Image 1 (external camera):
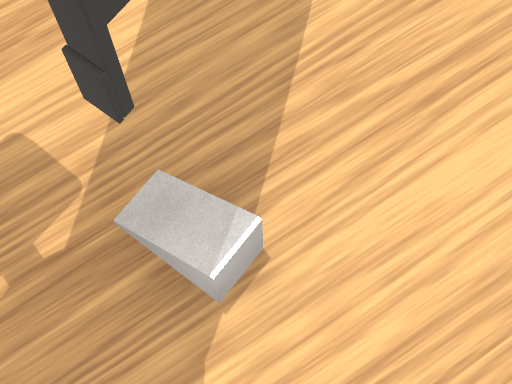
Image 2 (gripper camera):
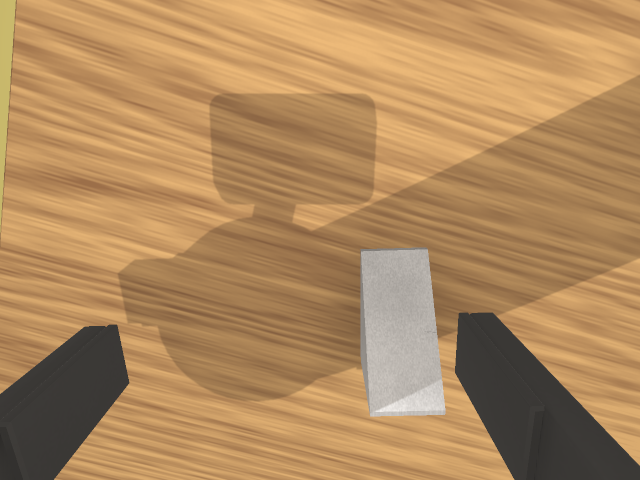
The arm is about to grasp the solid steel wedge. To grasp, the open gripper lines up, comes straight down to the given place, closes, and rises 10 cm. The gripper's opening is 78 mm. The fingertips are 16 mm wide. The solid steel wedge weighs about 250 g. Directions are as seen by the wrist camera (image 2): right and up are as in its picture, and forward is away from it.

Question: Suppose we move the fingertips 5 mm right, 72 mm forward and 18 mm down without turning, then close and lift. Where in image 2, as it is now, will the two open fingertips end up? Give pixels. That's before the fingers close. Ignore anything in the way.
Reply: (224, 344) and (405, 338)

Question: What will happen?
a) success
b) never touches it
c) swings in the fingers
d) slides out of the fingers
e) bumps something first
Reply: e
